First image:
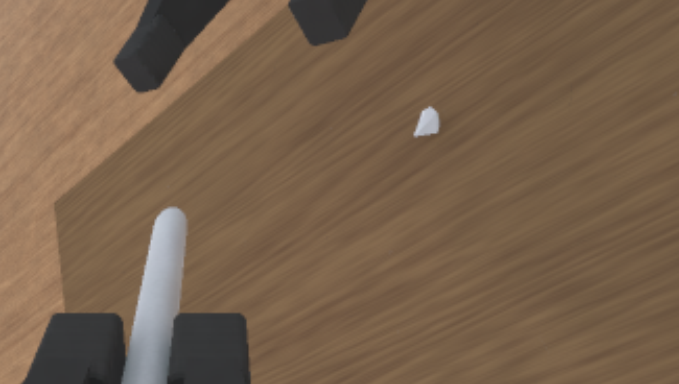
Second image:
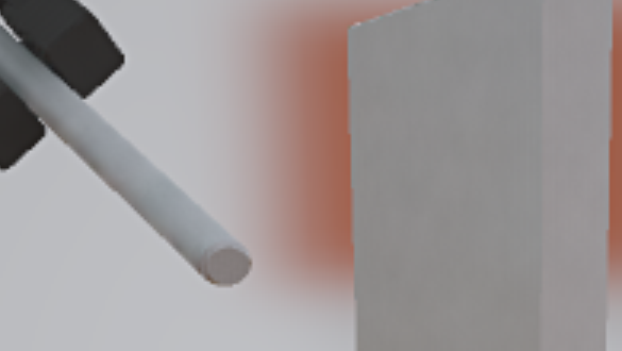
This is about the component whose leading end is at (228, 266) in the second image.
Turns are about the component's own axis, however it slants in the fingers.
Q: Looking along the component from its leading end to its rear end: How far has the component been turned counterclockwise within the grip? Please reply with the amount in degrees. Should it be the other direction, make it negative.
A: 17

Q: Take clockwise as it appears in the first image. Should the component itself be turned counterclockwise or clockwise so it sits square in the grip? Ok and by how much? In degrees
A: 17° counterclockwise

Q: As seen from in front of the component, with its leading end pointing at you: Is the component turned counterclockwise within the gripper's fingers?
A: yes

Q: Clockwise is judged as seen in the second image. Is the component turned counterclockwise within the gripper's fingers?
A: yes
